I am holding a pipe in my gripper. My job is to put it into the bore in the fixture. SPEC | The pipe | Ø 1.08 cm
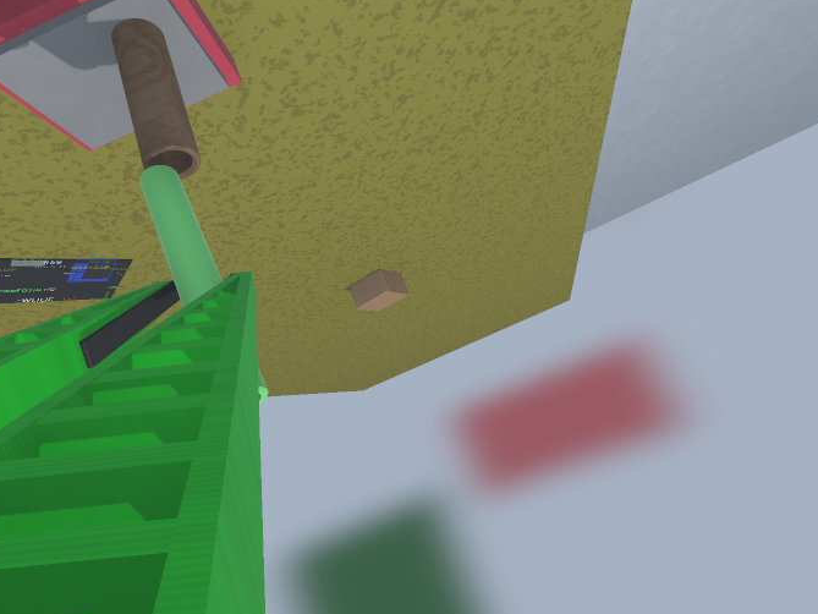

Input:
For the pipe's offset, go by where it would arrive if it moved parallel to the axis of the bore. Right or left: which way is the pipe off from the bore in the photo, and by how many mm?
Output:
Left, 4.6 mm
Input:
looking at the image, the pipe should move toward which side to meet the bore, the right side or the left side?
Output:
the right side
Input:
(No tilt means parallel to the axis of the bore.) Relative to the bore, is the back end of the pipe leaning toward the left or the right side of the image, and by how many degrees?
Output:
Toward the right side, 4.2 degrees
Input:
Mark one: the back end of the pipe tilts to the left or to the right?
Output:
right
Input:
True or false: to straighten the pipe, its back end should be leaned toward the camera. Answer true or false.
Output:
false
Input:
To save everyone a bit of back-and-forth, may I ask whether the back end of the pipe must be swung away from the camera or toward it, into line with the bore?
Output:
Away
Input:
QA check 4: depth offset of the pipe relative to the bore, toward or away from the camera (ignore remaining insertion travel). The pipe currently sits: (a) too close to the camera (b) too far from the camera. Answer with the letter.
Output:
b
